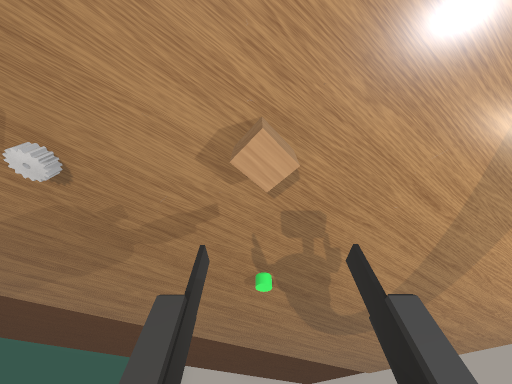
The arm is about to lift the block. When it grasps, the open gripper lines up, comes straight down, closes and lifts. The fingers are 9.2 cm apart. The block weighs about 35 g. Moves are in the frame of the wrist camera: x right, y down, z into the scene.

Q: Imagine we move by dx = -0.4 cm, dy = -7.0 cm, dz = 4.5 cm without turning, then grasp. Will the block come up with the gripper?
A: Yes.
